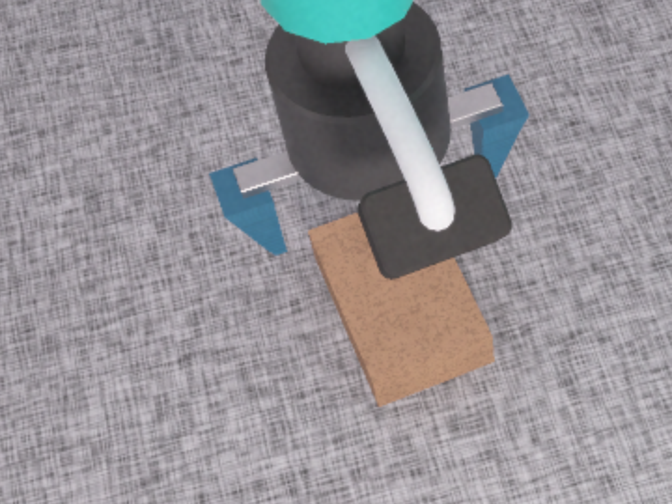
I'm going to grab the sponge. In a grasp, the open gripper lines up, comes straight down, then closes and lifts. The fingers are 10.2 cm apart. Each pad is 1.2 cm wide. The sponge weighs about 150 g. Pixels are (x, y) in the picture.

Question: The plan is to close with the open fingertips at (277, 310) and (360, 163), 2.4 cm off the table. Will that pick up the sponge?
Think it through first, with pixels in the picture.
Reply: Way in: clear.
The fingers overlap it by 0.5 cm from their tips.
They meet a corner or a slope.
That's too steep for friction to hold.
Answer: No.
